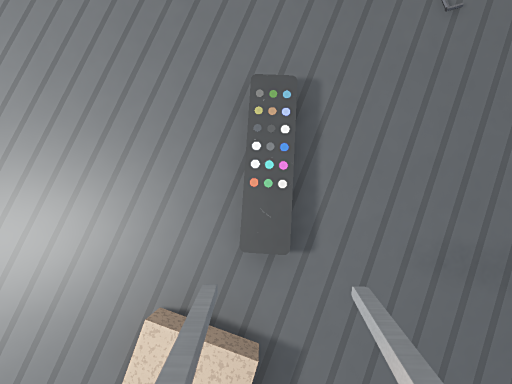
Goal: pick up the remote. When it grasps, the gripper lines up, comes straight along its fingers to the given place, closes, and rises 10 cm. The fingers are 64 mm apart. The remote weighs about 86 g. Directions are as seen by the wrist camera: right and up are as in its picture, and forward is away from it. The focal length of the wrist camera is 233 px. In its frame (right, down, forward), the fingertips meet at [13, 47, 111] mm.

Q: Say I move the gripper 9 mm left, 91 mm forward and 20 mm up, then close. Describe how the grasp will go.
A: It's held firmly, and lifts cleanly.
